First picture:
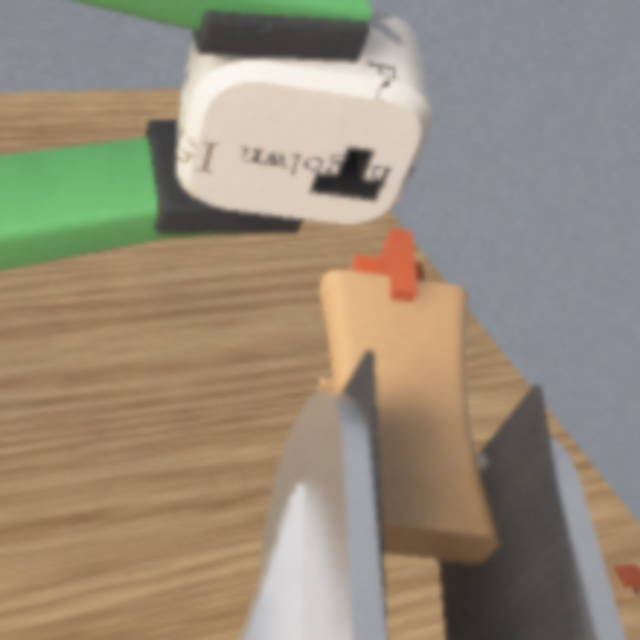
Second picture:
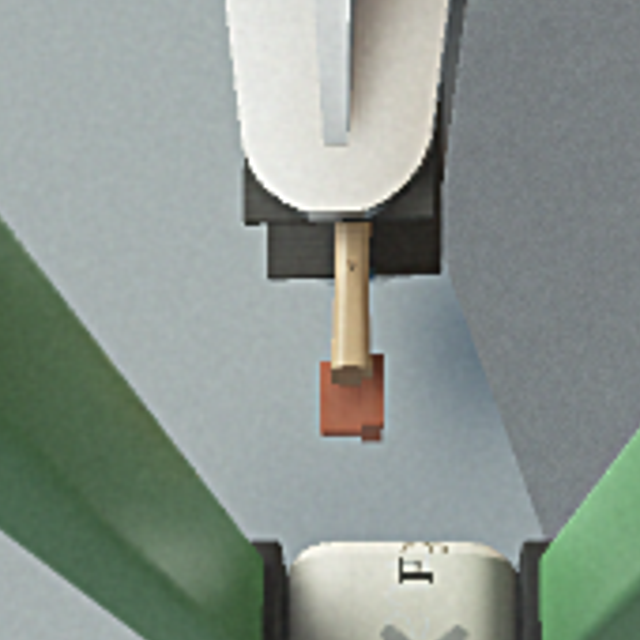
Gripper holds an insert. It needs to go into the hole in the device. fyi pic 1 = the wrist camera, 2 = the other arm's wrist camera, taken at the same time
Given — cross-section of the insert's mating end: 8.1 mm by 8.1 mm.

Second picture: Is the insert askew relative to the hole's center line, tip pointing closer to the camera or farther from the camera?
farther
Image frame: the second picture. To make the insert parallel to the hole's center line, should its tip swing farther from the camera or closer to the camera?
closer
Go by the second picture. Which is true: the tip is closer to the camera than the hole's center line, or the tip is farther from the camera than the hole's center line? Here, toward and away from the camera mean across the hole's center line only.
farther
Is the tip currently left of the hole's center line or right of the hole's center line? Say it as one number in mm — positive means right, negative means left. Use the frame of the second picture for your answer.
-8.1
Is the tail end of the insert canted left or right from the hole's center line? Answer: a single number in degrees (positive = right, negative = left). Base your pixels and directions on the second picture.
0
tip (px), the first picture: [391, 252]
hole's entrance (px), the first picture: [352, 173]
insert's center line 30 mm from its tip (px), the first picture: [407, 500]
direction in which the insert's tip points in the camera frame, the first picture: [0.00, -0.66, 0.75]
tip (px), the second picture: [351, 433]
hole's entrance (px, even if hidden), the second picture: [415, 588]
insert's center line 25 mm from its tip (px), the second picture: [352, 239]
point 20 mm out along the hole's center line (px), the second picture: [415, 432]
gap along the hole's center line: 20.1 mm
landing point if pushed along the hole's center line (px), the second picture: [350, 589]
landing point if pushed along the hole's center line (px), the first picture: [375, 129]
